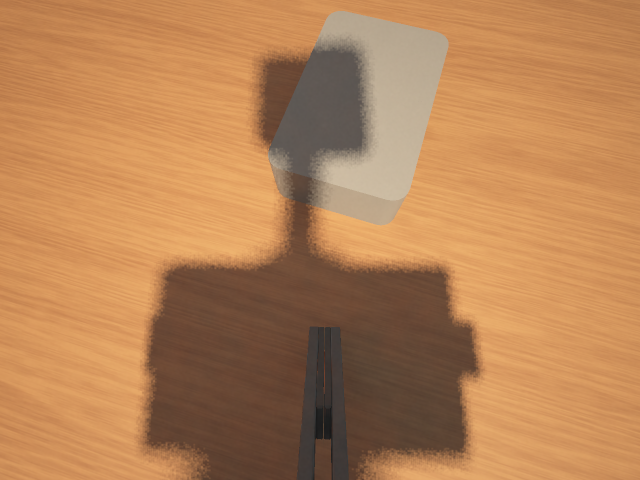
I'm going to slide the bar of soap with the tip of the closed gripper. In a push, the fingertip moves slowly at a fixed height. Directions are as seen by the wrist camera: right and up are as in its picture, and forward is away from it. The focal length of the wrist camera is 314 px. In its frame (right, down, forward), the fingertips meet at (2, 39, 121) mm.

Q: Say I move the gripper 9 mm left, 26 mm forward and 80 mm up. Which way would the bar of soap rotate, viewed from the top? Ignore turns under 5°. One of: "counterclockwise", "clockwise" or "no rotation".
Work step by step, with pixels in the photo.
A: The push goes from (324, 340) to (305, 151).
In the photo, it goes mostly up.
The center of mass is at (360, 115). Projected to the push's height, it's at (359, 125).
The push's line passes left of the center of mass.
Pushing up, left of the center of mass, turns it clockwise.
Answer: clockwise
